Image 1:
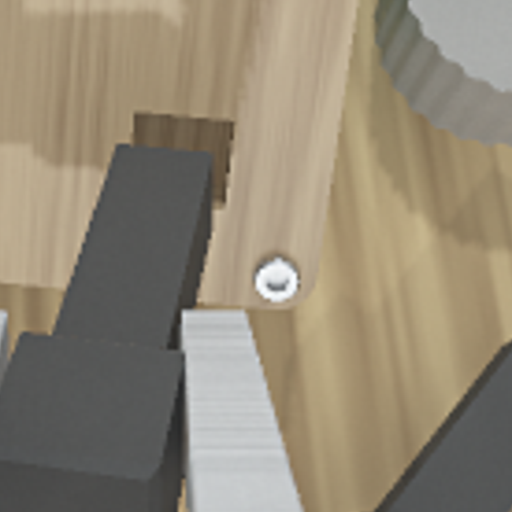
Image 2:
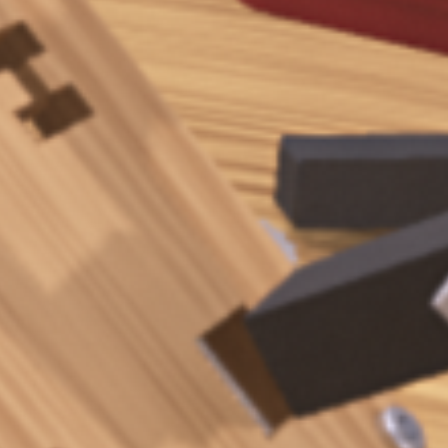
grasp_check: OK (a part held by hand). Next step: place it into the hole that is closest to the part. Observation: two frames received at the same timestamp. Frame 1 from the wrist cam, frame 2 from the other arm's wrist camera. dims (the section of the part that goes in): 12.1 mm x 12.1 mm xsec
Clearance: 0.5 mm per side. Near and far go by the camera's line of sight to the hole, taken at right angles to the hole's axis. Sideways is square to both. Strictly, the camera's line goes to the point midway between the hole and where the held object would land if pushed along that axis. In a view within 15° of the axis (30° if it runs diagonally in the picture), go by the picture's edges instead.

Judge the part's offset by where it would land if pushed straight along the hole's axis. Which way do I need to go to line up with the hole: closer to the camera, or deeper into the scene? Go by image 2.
Deeper into the scene.

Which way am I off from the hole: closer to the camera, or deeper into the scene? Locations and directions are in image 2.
Closer to the camera.

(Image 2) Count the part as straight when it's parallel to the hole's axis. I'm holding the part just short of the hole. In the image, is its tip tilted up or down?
Up

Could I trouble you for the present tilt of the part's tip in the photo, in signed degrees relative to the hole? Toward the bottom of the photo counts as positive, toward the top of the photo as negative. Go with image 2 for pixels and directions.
-15°

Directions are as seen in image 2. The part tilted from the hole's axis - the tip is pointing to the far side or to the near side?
Far side

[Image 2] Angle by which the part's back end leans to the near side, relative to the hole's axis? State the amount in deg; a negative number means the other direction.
7

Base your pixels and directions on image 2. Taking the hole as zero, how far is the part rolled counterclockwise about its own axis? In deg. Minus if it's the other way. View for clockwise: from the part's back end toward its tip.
5
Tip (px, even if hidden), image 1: [167, 180]
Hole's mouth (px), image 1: [180, 161]
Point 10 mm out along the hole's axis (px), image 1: [177, 195]
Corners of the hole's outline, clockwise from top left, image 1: [134, 111], [234, 121], [224, 210], [127, 200]
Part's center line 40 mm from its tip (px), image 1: [96, 433]
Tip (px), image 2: [290, 345]
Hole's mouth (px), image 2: [256, 370]
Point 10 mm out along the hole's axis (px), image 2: [321, 321]
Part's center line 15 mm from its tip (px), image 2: [404, 306]
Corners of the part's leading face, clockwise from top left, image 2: [243, 324], [289, 280], [334, 365], [290, 411]
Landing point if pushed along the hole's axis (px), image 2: [250, 375]
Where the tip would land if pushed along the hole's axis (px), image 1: [169, 160]
